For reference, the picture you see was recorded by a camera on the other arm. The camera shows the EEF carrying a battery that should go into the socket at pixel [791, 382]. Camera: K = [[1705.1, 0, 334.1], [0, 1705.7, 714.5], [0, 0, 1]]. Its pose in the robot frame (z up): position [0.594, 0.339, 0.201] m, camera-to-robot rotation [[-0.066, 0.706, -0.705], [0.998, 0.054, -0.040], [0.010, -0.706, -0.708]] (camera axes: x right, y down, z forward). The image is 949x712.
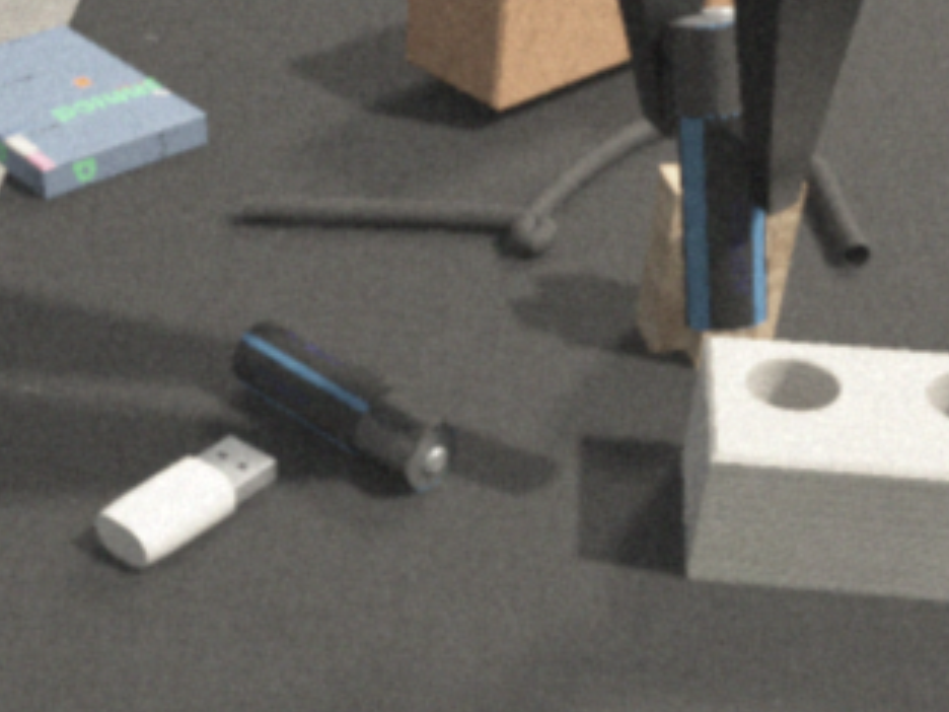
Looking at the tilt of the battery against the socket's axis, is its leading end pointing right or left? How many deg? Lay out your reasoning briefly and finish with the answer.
Leading end at [726, 321]
50 mm back along its center line: [716, 17]
If it were straight, that would be at [782, 40]
The difference has a component of 71.9 px left
At about 6.41 px/mm, that's 71.9 / 6.41 = 11.2 mm
Its tail end leans asin(11.2 / 50) = 13° that way, so its leading end points right
Answer: 13° right

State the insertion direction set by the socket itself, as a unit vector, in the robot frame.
[0.00, 0.00, -1.00]

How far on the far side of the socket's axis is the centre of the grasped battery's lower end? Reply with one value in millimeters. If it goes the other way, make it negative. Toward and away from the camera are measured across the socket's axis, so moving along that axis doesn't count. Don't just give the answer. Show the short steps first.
Leading end at [726, 321], socket at [791, 382]
Gap along the axis ≈ 12.9 mm
Pushed straight in, it lands at [714, 383]
Its miss has a component of 14.3 px towards the camera
Scale that way ≈ 3.08 px/mm
Offset = 14.3 / 3.08 = 4.6 mm
Answer: -4.6

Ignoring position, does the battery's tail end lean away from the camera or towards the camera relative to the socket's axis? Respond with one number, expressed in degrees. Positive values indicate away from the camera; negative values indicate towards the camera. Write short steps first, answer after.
If it were straight, the battery would be seen about 59° from end-on
It's seen about 74° from end-on
Its tail end leans 74 - 59 = 15° away from the camera, so its leading end points towards the camera
Answer: +15

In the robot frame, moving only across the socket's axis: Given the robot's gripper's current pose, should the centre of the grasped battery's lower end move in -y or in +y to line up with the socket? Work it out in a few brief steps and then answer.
Move right ≈ 13.4 mm, along [0.22, 0.98, 0.00]
Move away from the camera ≈ 4.6 mm, along [-0.98, 0.22, 0.00]
y: 13.4 × 0.98 + 4.6 × 0.22 = 14.1 mm
Answer: +y

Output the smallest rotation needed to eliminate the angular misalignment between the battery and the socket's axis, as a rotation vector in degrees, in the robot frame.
[-10, 17, 0]

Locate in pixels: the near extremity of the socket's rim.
[786, 408]

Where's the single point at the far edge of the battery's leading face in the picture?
[732, 310]

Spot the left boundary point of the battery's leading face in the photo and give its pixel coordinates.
[685, 324]

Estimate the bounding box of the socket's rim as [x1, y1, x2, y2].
[743, 356, 840, 410]

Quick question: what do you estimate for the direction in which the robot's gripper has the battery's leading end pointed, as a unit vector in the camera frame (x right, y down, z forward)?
[0.14, 0.88, 0.46]
